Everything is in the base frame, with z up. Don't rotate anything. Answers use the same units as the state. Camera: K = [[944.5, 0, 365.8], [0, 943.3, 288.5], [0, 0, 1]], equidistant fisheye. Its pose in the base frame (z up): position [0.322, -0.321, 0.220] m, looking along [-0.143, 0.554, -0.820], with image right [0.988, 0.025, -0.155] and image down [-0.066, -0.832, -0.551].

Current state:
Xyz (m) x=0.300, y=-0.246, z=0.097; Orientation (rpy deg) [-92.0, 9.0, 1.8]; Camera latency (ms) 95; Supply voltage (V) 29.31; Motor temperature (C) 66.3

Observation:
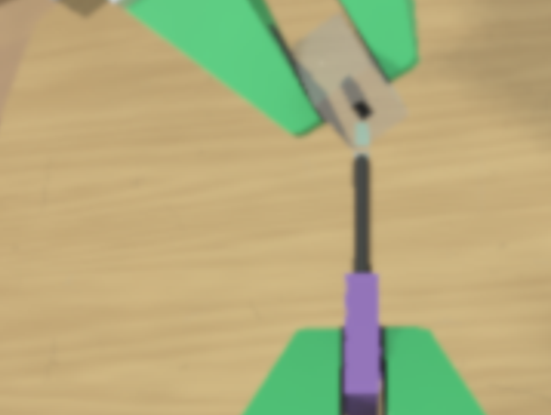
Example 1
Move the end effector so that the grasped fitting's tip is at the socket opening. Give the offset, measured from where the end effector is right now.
x=-0.001, y=0.008, z=-0.003
